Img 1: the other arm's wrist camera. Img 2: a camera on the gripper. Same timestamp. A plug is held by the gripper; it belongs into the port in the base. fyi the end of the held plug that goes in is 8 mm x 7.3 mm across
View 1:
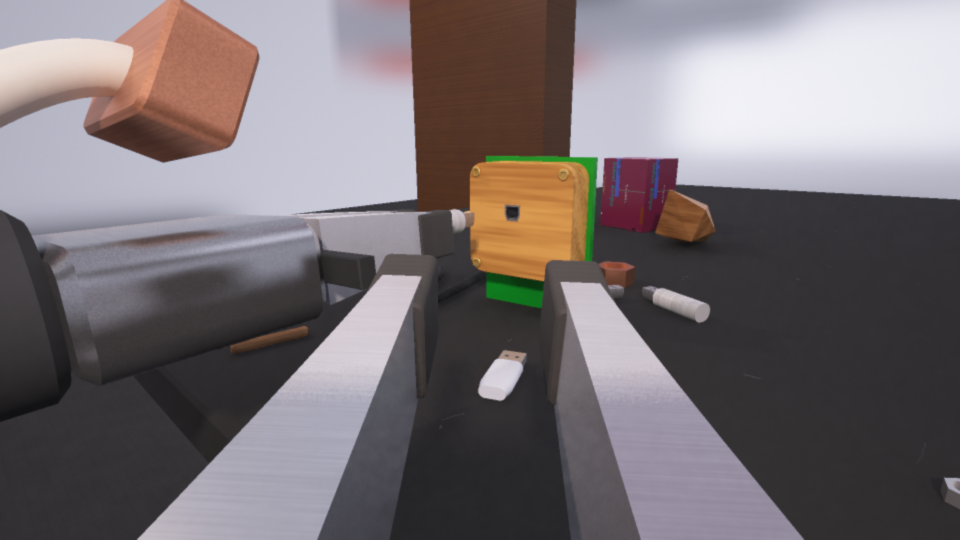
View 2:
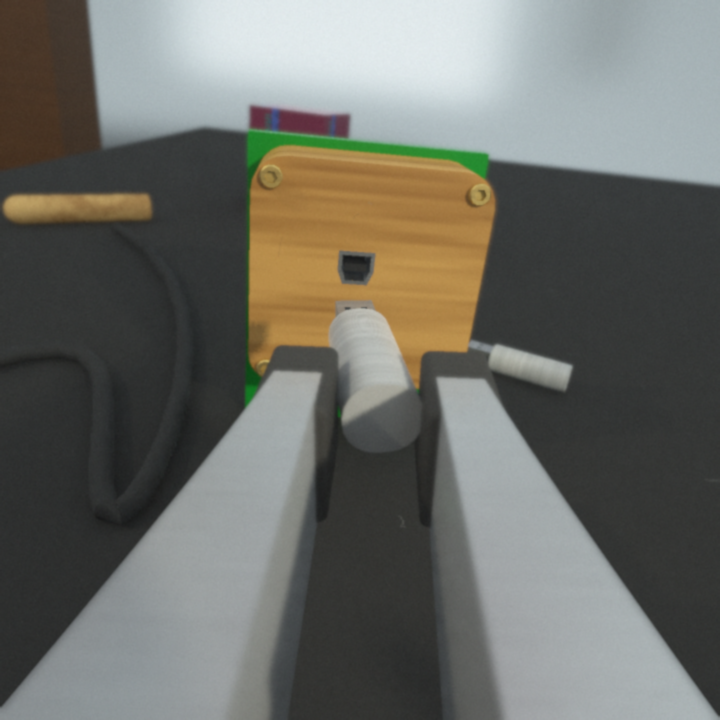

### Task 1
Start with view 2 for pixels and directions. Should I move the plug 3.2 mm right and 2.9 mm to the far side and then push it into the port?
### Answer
No. Tilt the plug's rear end 2° to the far side, pivoting on its tip. Twist it 4° clockwise, as seen from its rear end. Then make that move, and slide it straight in.
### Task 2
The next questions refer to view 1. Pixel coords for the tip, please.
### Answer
(468, 219)
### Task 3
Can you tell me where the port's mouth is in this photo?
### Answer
(512, 213)
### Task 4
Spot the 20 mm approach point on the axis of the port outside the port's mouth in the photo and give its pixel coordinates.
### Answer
(495, 217)
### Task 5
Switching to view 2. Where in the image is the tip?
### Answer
(353, 315)
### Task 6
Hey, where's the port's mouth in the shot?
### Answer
(355, 268)
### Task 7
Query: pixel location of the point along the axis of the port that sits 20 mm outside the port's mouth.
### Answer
(361, 291)
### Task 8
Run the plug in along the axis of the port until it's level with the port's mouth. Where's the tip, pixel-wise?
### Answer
(342, 261)
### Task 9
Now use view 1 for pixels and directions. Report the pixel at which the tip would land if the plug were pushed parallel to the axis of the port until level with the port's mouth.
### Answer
(506, 209)
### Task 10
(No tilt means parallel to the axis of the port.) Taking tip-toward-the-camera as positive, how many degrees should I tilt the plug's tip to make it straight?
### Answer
2 degrees
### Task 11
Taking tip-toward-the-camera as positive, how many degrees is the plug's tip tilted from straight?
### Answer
-2 degrees
